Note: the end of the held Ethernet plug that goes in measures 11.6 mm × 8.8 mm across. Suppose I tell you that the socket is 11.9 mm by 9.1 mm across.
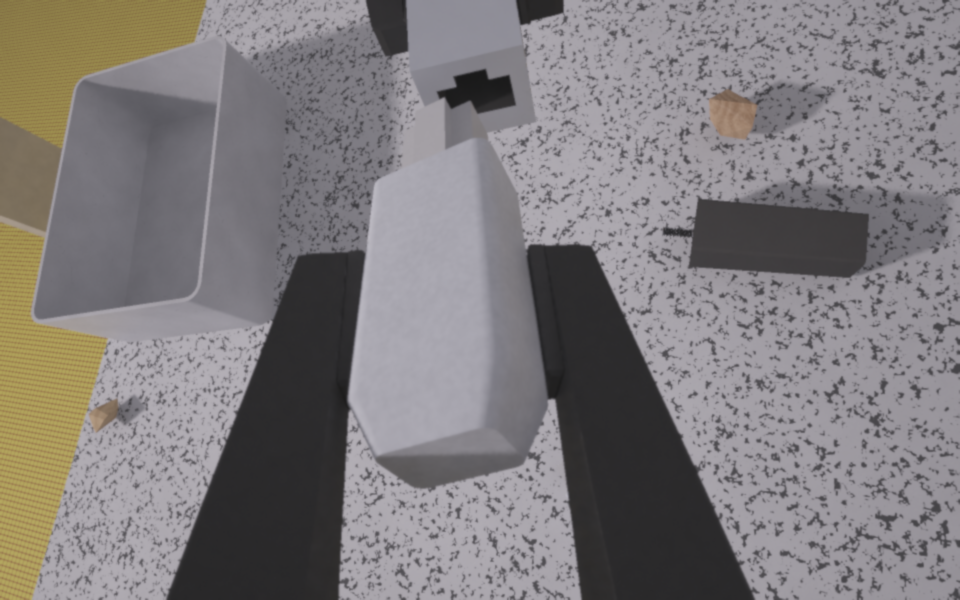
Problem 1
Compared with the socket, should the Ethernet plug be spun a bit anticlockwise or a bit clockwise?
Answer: clockwise
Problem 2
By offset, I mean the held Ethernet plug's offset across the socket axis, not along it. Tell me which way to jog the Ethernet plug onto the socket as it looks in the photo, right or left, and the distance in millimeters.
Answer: Right, 5.5 millimeters
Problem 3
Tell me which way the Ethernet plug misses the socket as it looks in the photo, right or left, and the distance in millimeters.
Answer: Left, 5.5 millimeters
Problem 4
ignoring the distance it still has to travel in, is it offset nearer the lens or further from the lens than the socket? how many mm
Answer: further from the lens, 0.6 mm
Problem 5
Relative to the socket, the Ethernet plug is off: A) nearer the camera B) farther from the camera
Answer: B
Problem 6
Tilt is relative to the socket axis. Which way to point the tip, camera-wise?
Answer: Toward the camera.
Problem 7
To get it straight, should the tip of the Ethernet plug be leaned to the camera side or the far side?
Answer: Lean it 16° to the camera side.
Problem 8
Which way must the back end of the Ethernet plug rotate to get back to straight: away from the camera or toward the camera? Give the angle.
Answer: Away from the camera, 16°
